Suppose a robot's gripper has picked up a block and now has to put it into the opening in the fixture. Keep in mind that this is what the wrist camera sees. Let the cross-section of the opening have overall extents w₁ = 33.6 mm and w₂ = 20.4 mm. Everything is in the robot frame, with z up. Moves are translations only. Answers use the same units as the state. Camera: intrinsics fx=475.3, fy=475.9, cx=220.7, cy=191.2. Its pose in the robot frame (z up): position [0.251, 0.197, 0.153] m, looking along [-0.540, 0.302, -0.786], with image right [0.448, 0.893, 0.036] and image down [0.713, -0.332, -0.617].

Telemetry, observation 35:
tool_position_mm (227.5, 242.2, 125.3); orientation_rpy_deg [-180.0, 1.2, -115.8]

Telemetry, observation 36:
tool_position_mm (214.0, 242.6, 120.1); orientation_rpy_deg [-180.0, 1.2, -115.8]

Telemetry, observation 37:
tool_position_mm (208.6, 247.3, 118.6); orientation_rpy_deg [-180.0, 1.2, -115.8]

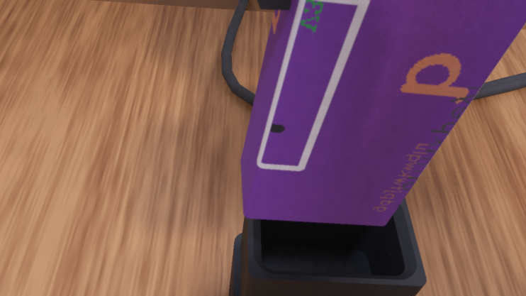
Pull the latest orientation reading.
[-180.0, 1.2, -115.8]

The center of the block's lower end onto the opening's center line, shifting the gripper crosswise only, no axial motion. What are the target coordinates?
(211.4, 255.1, 118.6)

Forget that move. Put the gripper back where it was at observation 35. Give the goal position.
(227.5, 242.2, 125.3)

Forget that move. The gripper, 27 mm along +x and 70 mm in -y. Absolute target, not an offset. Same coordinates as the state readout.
(235.6, 177.3, 118.6)
